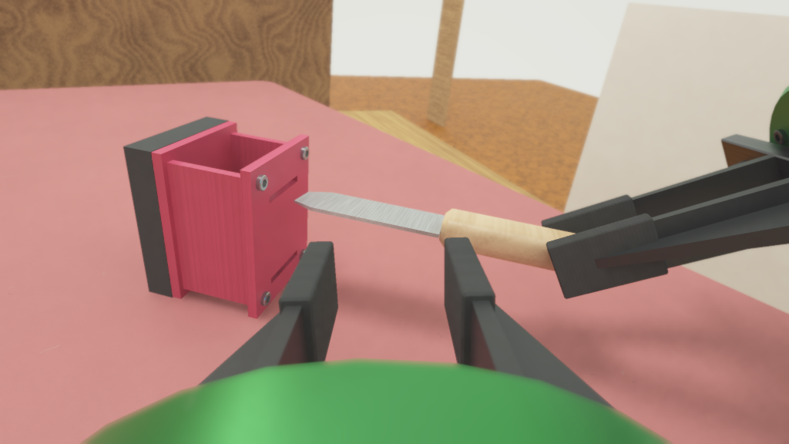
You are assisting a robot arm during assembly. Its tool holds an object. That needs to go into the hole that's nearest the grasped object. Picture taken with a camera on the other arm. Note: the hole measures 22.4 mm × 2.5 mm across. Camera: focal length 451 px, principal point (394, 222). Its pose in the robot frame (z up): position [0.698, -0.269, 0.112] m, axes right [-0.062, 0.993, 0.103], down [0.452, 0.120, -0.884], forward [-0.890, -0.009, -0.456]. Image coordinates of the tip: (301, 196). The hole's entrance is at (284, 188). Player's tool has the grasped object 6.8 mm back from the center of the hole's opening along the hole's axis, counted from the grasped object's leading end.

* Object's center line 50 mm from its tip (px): (435, 224)
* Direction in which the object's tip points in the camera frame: [-0.97, -0.20, 0.15]
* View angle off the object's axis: 69°
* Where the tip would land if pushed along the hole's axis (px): (284, 193)
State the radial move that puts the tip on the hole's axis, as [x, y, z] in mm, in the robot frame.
[0.3, -0.1, 1.9]
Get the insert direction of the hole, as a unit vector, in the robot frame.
[-0.18, -0.98, 0.00]
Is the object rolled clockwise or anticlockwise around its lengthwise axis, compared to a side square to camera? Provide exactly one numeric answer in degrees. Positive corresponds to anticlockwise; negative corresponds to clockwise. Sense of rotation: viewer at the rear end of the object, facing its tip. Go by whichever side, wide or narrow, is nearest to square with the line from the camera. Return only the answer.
19
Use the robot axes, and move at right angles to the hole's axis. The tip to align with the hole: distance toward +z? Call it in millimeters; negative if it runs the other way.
1.9
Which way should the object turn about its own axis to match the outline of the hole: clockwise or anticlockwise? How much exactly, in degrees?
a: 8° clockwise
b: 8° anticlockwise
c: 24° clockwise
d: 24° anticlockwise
b
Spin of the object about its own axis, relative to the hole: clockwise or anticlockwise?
Clockwise
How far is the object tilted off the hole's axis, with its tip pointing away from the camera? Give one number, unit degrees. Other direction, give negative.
-1
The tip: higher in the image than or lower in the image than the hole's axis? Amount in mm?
Lower, 1.6 mm
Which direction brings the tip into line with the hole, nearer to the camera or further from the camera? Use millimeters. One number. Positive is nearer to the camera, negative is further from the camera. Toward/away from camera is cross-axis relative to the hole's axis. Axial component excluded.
1.1
